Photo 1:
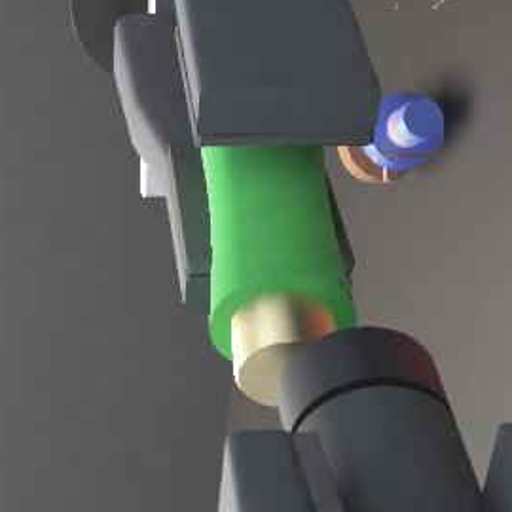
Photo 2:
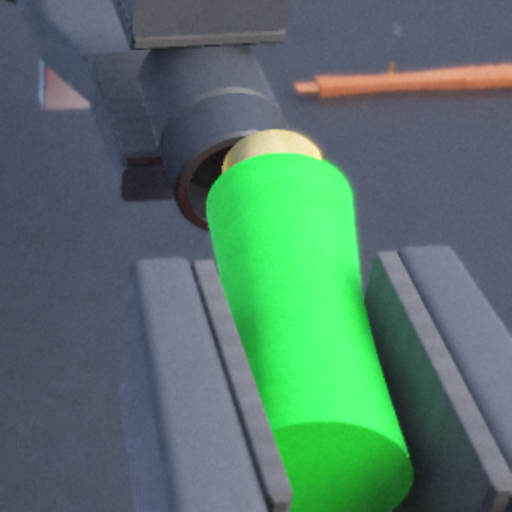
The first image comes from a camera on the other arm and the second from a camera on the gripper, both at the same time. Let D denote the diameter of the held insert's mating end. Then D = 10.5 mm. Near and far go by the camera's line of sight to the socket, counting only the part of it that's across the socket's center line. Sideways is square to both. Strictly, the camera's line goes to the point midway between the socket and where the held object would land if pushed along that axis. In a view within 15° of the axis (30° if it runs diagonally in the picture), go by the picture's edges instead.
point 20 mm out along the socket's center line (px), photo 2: (290, 309)
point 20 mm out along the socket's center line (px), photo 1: (320, 264)
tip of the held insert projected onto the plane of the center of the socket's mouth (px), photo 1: (294, 399)

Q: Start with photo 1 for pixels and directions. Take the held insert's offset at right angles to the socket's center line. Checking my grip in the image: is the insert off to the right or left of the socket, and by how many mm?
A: Left, 6 mm

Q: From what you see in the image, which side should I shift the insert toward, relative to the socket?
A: The right
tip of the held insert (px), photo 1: (288, 375)
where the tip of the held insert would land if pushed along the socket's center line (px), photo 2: (262, 145)
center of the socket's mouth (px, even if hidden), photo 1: (355, 385)
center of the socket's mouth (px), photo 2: (241, 186)

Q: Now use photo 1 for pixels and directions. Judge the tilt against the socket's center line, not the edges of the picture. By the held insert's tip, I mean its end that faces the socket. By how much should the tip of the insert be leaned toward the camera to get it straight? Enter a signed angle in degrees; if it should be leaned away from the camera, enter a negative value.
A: 8°

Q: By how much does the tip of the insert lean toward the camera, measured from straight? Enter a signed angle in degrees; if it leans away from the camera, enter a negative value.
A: -8°
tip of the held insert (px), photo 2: (271, 165)
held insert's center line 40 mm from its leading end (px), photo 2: (319, 469)
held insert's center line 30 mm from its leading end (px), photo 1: (265, 175)

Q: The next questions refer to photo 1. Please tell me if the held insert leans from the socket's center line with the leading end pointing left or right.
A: left

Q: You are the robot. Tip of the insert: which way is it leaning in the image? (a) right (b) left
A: b

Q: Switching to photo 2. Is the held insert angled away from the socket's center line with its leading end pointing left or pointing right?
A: right

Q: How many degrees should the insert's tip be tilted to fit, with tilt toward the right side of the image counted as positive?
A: -9°
